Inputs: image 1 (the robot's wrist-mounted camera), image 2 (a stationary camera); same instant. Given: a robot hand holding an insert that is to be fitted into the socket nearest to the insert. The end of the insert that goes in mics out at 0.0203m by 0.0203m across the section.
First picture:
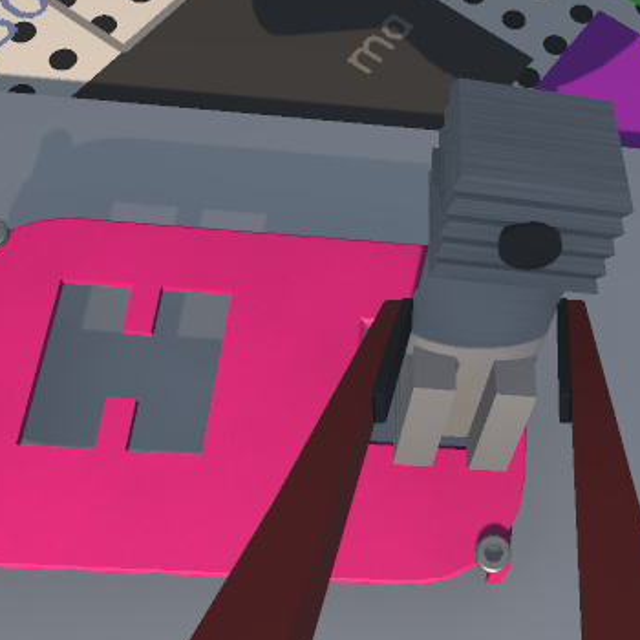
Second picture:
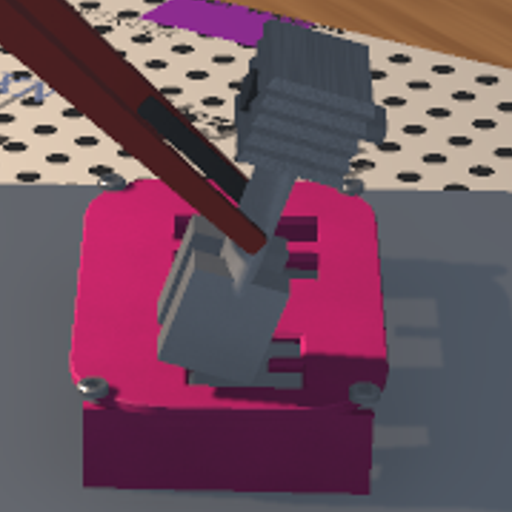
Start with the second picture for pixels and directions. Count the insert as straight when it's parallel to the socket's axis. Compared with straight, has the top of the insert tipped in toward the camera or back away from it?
It has tipped 7 degrees in toward the camera.

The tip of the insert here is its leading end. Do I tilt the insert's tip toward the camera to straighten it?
Yes.

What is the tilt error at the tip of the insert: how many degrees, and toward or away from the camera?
7° away from the camera

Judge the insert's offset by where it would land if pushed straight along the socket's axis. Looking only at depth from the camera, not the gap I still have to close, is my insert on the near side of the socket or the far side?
It's on the near side.

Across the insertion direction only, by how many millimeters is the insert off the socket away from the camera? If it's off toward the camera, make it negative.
-6.1 mm

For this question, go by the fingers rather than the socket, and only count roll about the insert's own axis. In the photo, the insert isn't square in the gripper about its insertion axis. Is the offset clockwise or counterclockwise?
Counterclockwise

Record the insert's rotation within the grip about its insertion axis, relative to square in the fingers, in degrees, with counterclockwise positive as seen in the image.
+5°

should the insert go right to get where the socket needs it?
yes

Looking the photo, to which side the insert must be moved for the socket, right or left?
Right

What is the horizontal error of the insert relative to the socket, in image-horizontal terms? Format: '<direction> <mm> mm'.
left 8.9 mm

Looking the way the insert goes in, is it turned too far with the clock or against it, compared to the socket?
Against it

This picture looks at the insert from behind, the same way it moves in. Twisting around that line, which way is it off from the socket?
Counterclockwise.

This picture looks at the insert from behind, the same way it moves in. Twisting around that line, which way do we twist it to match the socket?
Clockwise.

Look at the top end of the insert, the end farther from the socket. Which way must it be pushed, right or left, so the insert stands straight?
Left
